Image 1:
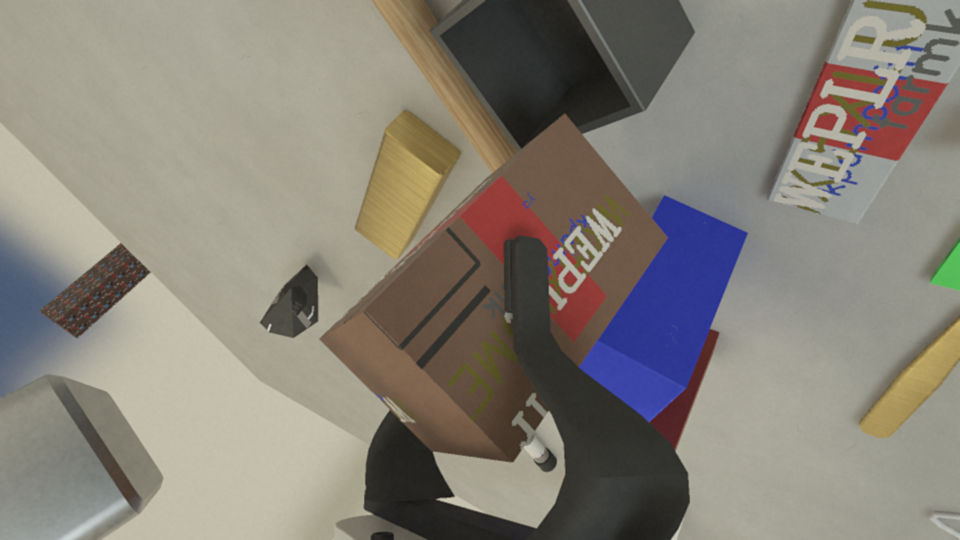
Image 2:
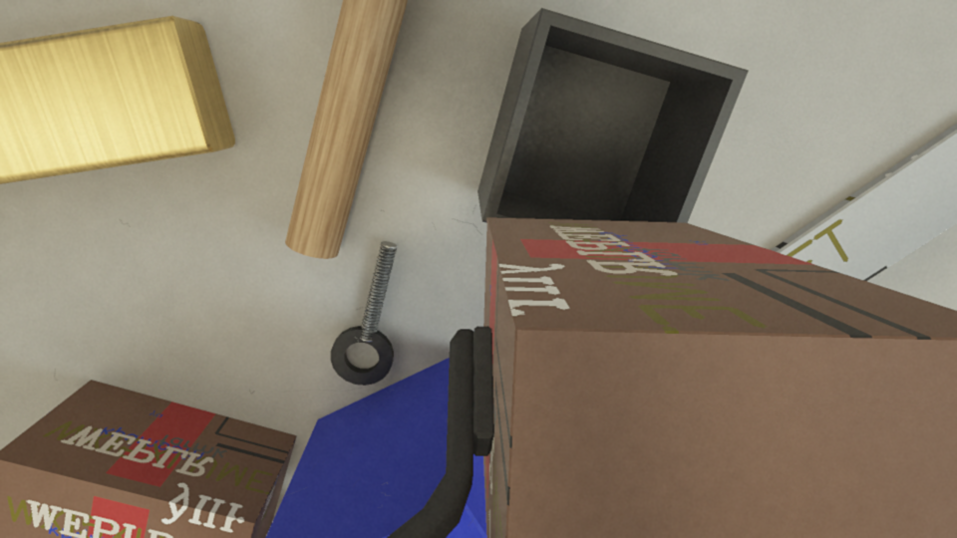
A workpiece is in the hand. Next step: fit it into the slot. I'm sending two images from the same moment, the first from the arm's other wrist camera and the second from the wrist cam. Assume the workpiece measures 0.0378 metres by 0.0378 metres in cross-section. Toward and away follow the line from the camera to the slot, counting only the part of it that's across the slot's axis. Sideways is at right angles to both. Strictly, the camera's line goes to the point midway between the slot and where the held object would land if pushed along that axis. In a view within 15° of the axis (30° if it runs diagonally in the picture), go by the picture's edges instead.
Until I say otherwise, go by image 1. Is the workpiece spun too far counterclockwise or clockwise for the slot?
Counterclockwise

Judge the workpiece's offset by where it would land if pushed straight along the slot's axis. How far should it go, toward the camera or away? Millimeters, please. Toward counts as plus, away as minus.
+13 mm

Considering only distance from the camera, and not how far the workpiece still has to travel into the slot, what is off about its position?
It is too far from the camera

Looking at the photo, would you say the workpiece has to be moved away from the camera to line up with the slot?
No

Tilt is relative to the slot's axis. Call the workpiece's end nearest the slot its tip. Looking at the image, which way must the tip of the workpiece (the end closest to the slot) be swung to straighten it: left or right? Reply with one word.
left

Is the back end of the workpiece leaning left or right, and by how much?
Left, 6°

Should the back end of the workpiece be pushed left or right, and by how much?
Right, 6°

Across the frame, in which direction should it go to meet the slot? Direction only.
left

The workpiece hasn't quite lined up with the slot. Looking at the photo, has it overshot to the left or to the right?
It has overshot to the right.

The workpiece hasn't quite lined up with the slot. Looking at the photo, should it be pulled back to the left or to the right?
It should be pulled back to the left.
